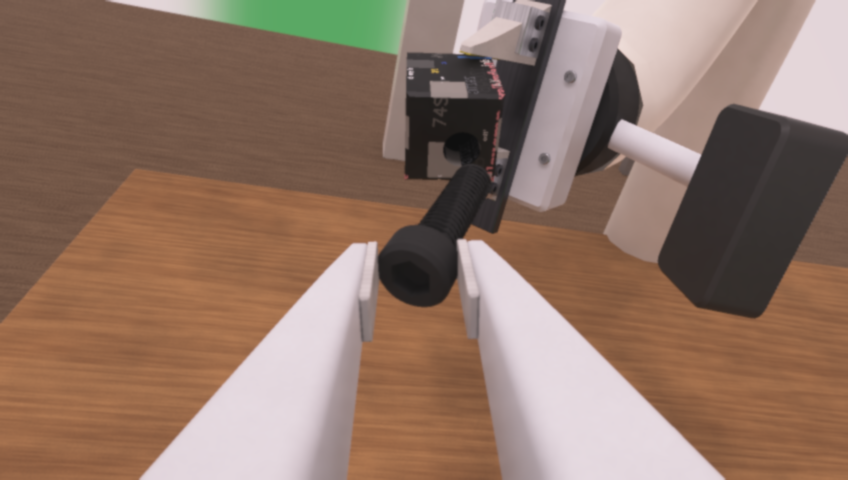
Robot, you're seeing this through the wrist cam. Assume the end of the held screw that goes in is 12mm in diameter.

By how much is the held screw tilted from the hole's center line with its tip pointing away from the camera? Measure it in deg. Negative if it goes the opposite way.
+5

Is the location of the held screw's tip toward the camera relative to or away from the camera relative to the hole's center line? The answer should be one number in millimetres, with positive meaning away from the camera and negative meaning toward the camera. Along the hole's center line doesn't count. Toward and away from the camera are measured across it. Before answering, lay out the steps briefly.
Tip at (473, 181), hole at (461, 149)
Gap along the axis ≈ 18.0 mm
Pushed straight in, it lands at (468, 152)
Its miss has a component of 4.5 px away from the camera
Scale that way ≈ 2.77 px/mm
Offset = 4.5 / 2.77 = 1.6 mm
Answer: +1.6

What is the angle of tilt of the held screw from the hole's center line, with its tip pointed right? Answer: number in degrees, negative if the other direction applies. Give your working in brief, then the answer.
Tip at (473, 181)
30 mm back along its center line: (438, 235)
If it were straight, that would be at (484, 241)
The difference has a component of 44.0 px left
At about 3.94 px/mm, that's 44.0 / 3.94 = 11.2 mm
Its back end leans asin(11.2 / 30) = 22° that way, so its tip points right
Answer: +22

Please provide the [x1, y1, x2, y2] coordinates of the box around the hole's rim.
[442, 132, 480, 166]

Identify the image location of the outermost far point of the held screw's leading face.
(475, 197)

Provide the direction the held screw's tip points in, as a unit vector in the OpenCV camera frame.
[0.36, -0.55, 0.76]

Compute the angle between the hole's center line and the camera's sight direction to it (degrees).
27 degrees

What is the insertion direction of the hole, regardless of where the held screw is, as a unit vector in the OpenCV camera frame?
[-0.02, -0.59, 0.80]

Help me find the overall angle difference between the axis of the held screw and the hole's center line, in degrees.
22 degrees
